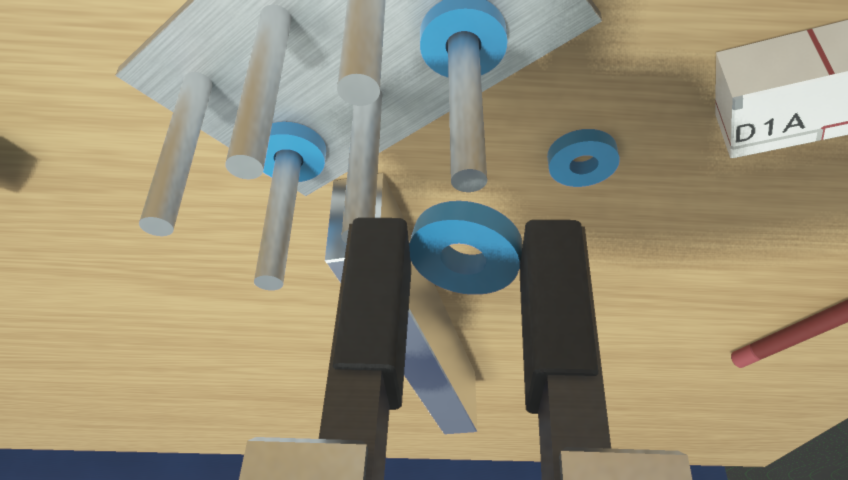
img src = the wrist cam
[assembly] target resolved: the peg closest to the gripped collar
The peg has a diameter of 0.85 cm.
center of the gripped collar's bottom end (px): [467, 239]
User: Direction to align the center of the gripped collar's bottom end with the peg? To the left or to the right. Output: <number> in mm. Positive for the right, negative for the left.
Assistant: 1
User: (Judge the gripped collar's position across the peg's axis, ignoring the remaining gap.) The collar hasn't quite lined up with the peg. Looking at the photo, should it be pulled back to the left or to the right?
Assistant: It should be pulled back to the right.
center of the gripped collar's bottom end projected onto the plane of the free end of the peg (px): [465, 179]
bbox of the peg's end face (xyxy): [450, 169, 487, 192]
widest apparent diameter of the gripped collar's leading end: 110 px
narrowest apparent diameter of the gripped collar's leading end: 72 px
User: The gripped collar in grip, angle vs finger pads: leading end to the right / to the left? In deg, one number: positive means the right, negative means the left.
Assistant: 9
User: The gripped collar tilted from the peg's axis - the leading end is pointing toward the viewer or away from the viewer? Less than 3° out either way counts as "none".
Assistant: away
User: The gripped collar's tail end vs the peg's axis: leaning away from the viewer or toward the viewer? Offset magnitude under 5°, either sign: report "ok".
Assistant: toward
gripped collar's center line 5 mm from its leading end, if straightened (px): [468, 258]
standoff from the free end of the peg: 17 mm
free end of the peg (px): [469, 180]
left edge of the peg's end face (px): [450, 181]
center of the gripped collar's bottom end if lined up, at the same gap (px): [471, 240]
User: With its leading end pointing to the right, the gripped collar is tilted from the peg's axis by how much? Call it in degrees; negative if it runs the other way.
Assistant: 11
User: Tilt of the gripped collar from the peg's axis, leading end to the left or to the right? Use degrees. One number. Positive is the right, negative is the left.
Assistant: 11
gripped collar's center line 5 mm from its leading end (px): [463, 256]
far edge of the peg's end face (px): [469, 192]
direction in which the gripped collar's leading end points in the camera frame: [0.22, -0.73, 0.65]
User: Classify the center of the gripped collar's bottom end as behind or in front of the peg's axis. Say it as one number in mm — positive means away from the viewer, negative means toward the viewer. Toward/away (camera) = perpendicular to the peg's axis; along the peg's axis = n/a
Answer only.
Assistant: -1
